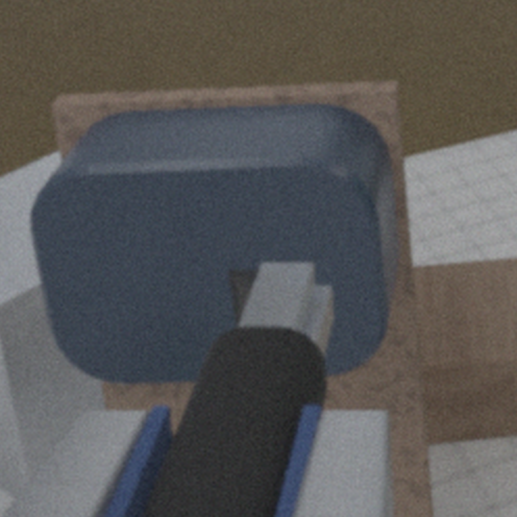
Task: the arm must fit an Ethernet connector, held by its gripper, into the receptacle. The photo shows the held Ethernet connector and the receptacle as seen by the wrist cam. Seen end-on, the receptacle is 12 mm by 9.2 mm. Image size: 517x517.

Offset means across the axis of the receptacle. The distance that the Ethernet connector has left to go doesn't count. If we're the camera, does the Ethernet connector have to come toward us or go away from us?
away from us
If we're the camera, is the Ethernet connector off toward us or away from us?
toward us
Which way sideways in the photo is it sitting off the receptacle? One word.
right
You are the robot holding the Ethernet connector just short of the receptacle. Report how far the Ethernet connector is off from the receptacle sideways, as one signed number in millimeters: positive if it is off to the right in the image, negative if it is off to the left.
+3.5 mm
